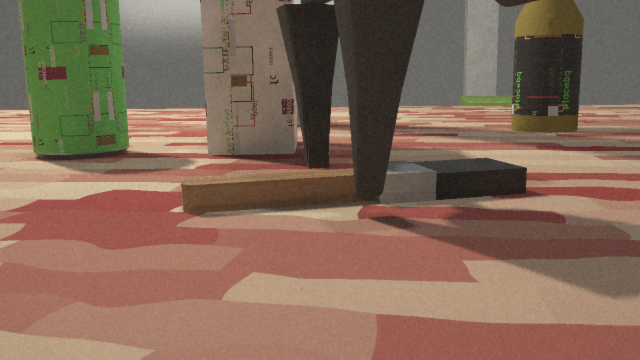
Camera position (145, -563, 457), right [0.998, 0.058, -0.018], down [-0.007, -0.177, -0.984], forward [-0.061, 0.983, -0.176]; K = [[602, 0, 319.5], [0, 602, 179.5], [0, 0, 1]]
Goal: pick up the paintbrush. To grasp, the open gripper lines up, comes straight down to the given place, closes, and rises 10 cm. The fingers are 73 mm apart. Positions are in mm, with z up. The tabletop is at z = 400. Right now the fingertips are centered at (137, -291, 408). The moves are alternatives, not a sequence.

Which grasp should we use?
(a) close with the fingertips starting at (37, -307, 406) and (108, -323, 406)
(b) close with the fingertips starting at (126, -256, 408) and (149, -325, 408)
(b)
